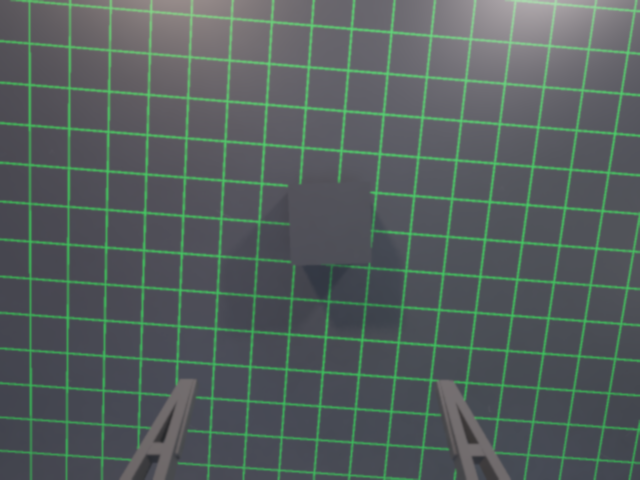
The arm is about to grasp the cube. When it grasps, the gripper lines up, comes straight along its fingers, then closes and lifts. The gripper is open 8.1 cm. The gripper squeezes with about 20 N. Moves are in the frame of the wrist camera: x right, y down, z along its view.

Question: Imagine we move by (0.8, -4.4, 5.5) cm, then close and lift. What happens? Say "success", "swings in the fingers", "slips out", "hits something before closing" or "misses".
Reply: success

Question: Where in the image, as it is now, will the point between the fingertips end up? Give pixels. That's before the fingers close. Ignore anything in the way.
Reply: (333, 249)
